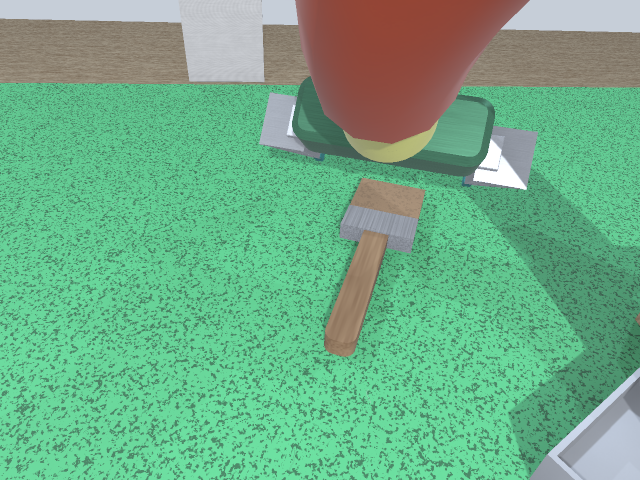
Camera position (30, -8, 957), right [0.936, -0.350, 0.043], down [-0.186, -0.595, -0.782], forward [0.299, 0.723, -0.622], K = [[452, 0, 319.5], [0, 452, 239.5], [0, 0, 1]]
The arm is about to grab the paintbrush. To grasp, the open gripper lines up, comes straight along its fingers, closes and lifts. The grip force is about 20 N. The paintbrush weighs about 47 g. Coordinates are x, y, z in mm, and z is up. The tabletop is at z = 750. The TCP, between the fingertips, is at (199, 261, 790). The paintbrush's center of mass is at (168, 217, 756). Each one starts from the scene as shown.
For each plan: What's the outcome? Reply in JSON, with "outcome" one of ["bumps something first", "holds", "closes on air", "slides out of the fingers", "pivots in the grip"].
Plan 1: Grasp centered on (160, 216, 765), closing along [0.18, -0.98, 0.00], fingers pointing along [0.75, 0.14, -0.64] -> {"outcome": "slides out of the fingers"}
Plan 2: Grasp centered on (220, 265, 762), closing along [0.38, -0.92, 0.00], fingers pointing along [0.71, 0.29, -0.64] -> {"outcome": "slides out of the fingers"}
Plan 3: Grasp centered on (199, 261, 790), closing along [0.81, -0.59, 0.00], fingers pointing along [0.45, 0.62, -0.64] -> {"outcome": "closes on air"}
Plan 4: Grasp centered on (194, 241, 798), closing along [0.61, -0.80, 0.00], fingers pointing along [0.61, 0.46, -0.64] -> {"outcome": "closes on air"}
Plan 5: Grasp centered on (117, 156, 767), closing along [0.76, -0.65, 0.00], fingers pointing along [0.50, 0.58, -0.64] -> {"outcome": "holds"}
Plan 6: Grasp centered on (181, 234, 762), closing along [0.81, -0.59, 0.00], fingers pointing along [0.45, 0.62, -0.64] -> {"outcome": "holds"}
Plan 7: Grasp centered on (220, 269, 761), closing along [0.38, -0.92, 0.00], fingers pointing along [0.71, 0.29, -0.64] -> {"outcome": "slides out of the fingers"}
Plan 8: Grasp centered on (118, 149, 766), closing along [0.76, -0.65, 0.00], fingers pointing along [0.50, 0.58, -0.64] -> {"outcome": "holds"}
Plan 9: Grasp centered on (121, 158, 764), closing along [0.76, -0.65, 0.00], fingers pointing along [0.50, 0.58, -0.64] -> {"outcome": "holds"}
